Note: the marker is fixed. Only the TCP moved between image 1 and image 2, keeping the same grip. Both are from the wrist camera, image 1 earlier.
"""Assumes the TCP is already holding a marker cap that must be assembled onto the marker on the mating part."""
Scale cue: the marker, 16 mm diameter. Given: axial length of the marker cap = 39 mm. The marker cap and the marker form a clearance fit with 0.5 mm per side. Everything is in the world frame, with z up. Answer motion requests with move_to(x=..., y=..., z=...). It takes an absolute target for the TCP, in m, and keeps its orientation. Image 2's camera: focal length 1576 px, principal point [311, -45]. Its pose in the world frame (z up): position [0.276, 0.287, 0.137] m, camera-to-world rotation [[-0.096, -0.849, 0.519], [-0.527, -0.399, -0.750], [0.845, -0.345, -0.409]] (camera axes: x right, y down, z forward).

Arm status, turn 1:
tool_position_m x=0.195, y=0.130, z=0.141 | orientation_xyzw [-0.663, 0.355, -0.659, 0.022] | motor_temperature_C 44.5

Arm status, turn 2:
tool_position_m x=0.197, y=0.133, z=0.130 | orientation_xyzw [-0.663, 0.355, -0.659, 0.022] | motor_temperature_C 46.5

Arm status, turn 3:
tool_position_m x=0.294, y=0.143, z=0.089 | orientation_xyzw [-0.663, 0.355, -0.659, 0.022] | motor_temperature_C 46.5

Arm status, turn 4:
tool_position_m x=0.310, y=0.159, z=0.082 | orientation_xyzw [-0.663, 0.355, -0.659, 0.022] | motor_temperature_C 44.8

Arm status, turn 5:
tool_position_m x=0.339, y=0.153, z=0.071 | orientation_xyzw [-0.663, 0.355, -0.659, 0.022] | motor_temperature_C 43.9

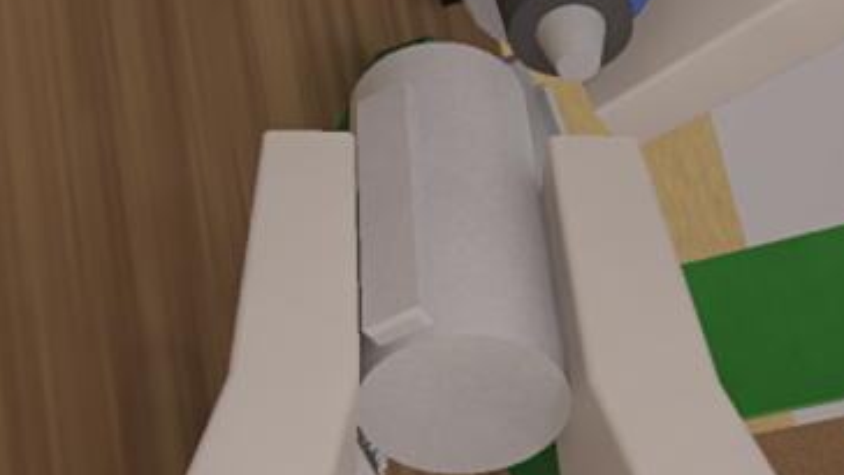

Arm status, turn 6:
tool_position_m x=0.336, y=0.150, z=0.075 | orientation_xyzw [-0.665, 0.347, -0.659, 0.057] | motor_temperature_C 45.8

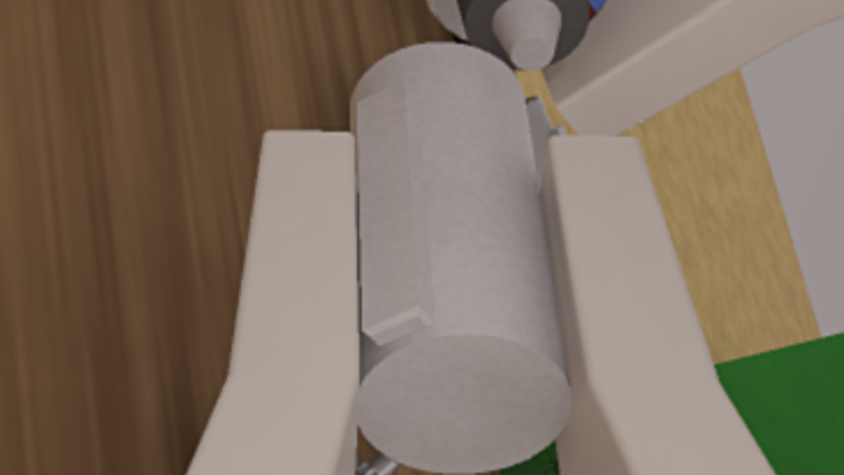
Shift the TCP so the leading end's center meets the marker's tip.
move_to(x=0.344, y=0.140, z=0.083)

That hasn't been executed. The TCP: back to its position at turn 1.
move_to(x=0.195, y=0.130, z=0.141)
